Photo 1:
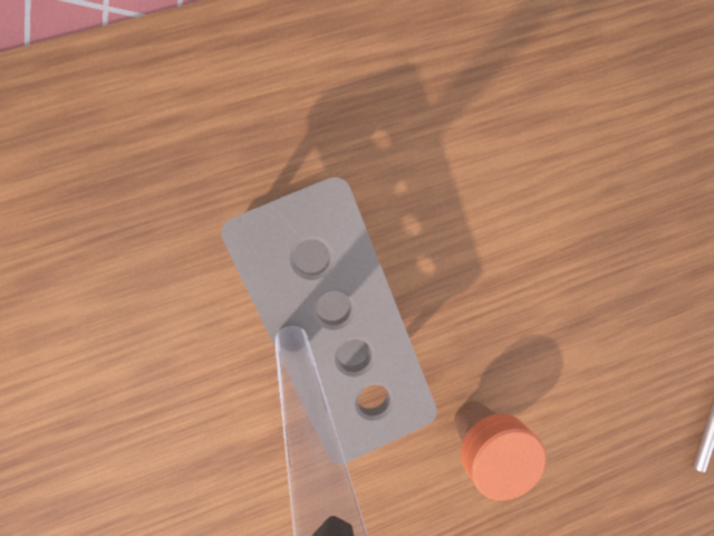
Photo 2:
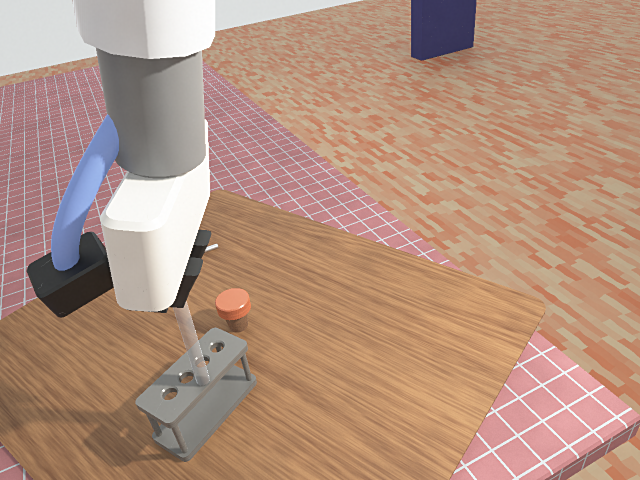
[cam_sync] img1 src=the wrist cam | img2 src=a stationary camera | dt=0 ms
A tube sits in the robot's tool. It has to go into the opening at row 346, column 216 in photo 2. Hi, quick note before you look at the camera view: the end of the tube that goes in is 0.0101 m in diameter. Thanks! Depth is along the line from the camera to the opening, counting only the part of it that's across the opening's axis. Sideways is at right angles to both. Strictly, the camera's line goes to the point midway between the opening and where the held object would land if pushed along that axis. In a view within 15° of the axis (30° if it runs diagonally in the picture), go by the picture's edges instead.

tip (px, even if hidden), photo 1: (291, 339)
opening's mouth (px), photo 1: (374, 402)
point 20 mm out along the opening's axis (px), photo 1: (389, 437)
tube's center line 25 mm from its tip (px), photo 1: (298, 378)
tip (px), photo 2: (203, 381)
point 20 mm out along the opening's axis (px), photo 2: (211, 329)
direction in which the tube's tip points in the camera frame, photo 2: [0.10, 0.85, 0.51]
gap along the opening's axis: 1 mm
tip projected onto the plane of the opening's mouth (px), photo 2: (203, 381)
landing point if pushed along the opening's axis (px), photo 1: (291, 339)
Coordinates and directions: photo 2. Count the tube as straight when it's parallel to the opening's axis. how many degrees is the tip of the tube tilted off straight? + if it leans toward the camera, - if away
+4°
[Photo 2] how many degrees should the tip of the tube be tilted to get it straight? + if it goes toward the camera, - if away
-4°
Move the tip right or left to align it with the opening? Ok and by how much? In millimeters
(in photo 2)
18 mm right
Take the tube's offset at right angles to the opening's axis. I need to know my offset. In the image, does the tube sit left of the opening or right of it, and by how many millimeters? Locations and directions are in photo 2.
Left of it, 18 mm
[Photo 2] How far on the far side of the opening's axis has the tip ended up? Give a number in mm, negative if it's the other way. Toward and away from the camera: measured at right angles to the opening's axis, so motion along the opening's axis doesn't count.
-31
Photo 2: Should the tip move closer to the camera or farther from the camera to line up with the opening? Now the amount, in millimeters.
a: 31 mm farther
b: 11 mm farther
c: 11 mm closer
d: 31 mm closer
a
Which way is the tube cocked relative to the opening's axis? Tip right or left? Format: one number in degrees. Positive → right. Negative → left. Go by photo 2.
-1
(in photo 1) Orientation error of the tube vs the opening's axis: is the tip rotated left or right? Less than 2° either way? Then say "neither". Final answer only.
left
